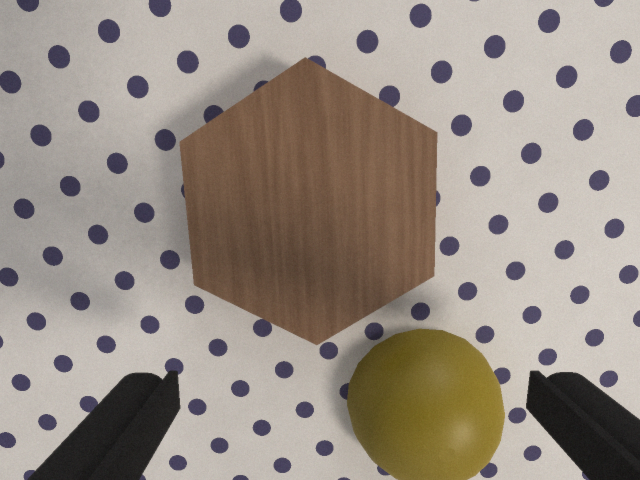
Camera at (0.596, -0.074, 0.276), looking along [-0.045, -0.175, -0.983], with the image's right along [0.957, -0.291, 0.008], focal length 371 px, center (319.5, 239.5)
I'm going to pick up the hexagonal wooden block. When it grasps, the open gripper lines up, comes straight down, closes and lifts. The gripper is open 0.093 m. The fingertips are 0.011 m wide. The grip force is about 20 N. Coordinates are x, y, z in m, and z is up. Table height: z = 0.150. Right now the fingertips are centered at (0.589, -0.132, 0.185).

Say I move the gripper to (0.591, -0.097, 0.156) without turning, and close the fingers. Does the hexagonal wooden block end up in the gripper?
Yes.

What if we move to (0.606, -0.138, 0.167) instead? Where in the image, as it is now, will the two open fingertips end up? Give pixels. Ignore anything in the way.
(258, 358) and (551, 358)
